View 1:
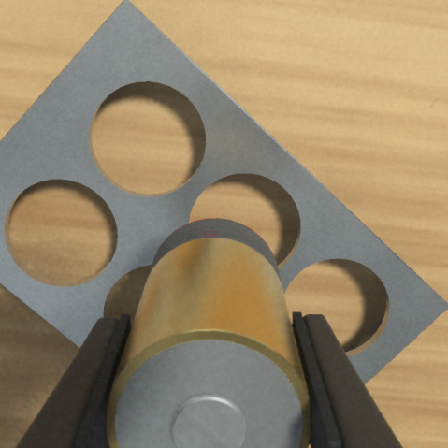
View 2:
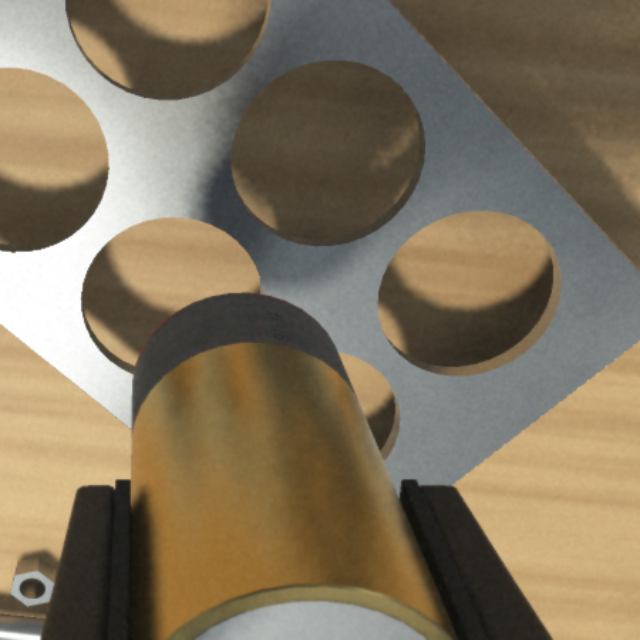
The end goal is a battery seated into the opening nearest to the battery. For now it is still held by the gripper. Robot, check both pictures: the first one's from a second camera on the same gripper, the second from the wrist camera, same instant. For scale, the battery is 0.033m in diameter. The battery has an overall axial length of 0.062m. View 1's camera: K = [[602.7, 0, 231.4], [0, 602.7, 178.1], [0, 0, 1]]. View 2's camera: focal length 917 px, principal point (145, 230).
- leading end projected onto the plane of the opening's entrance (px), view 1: (215, 236)
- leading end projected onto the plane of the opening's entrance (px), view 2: (219, 290)
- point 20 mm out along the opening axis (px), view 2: (175, 353)
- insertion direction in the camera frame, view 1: [-0.02, -0.22, 0.98]
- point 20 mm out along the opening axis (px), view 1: (247, 249)
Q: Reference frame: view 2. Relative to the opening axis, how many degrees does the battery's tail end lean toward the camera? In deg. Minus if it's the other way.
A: 0
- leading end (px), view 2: (237, 386)
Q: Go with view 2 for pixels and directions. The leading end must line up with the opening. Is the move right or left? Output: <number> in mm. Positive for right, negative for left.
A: -9.4
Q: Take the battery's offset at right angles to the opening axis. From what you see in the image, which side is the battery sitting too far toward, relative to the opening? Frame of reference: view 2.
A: The right
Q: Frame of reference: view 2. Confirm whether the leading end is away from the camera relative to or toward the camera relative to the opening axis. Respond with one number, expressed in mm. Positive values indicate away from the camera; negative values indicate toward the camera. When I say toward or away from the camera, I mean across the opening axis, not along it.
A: -1.3
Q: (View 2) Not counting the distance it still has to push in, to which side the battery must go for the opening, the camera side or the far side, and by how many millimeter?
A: To the far side, 1.3 mm.
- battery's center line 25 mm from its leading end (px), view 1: (212, 323)
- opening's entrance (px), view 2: (171, 302)
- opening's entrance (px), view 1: (244, 228)
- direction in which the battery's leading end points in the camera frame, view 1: [-0.01, -0.22, 0.98]
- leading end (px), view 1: (214, 279)
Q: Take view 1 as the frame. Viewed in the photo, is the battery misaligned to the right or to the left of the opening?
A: Left
